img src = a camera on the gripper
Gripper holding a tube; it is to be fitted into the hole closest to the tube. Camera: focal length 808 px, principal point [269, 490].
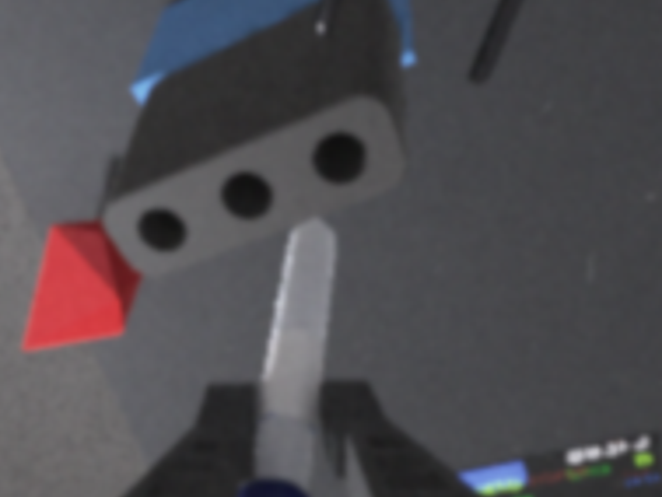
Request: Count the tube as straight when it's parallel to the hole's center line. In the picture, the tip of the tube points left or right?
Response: right

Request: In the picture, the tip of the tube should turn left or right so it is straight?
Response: left

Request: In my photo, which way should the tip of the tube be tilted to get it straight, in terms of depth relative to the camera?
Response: Toward the camera

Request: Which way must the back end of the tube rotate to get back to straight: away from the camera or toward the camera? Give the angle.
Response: Away from the camera, 4°

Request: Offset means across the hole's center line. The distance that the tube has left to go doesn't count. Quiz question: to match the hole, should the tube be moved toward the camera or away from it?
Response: Toward it

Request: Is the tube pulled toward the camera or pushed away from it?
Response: pushed

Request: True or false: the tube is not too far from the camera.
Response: False

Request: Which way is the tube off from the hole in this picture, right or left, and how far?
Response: Left, 4.9 mm

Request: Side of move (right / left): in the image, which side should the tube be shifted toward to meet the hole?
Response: Right

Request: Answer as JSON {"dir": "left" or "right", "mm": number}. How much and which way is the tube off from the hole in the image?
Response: {"dir": "left", "mm": 4.9}
